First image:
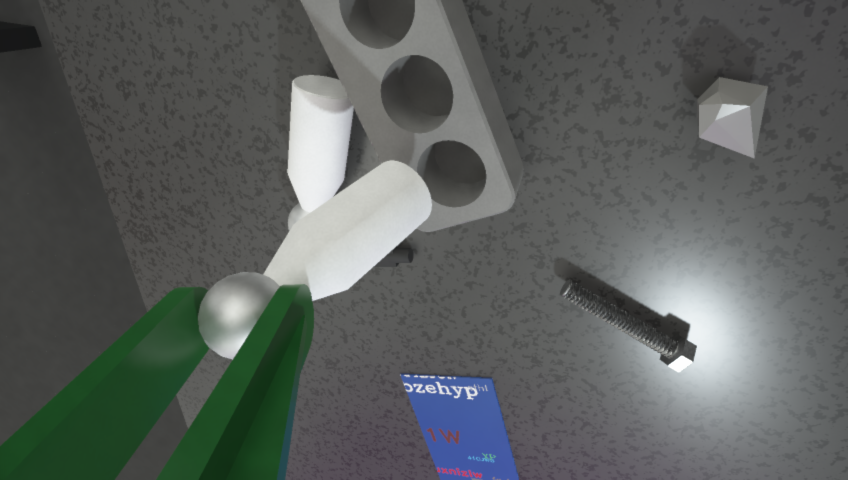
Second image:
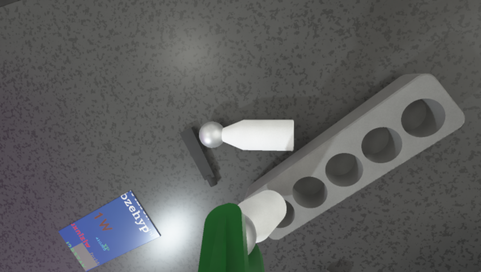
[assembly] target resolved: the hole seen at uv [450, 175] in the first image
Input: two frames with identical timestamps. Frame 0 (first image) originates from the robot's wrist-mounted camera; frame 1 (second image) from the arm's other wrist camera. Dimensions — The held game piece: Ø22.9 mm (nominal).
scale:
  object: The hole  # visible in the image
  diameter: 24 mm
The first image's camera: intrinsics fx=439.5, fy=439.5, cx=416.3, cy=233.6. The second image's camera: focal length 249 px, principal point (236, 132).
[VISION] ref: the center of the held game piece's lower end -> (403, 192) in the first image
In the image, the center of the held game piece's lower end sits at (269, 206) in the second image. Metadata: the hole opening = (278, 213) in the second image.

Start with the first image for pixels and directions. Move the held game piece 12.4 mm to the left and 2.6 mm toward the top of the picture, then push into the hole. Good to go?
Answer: No. That move goes the wrong way. Swing the held game piece's tail end 17.7° to the right and 8.2° toward the top of the picture, pivoting on its leading end. Move the held game piece 12.4 mm to the right and 2.6 mm toward the top of the picture. Then push it straight in.
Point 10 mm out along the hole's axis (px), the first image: (442, 186)
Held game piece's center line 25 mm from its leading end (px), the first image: (351, 233)
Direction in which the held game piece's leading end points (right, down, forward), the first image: [0.59, -0.53, 0.61]
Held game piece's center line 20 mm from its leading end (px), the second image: (261, 213)
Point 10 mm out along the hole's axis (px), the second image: (277, 220)
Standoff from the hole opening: 12.5 mm
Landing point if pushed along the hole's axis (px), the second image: (270, 198)
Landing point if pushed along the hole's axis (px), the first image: (415, 177)
